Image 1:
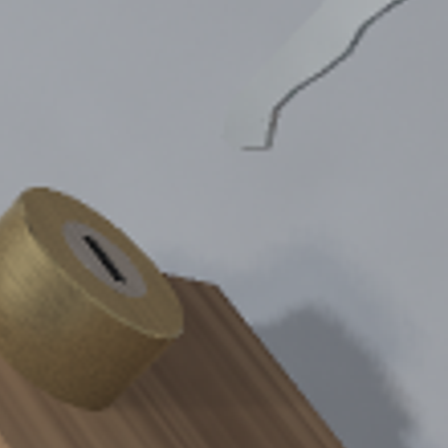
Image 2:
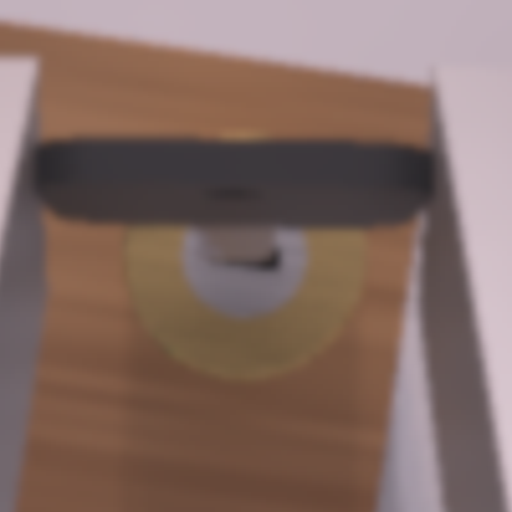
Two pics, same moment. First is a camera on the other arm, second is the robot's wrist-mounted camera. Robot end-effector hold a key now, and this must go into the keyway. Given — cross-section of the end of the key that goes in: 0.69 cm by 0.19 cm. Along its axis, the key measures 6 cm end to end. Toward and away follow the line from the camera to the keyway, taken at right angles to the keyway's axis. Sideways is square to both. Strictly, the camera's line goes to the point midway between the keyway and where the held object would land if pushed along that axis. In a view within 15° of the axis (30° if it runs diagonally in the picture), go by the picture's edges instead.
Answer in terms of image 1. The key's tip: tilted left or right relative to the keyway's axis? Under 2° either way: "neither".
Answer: neither
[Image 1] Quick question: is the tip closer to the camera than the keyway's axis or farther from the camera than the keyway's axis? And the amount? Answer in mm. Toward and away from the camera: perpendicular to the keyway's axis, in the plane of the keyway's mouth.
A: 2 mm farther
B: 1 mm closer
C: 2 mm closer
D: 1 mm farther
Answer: D
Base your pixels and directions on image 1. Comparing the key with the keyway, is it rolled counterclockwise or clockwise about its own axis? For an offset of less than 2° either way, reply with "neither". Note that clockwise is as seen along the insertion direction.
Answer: counterclockwise
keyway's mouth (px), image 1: [104, 259]
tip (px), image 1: [231, 144]
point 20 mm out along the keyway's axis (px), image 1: [216, 140]
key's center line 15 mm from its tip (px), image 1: [321, 50]
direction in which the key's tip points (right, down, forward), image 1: [-0.56, 0.67, 0.48]
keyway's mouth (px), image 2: [244, 254]
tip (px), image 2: [233, 251]
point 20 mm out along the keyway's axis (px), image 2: [246, 235]
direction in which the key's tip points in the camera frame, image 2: [-0.02, 0.13, 0.99]
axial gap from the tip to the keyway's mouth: 21 mm
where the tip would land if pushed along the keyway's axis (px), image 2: [233, 269]
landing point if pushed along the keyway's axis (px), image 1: [116, 266]
